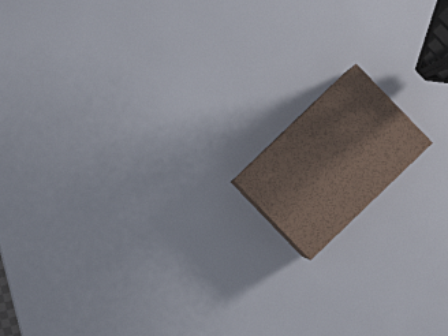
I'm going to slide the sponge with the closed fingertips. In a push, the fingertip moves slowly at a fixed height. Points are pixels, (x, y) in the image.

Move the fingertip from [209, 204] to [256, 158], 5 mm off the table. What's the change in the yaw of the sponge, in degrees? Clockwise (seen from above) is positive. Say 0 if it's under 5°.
11
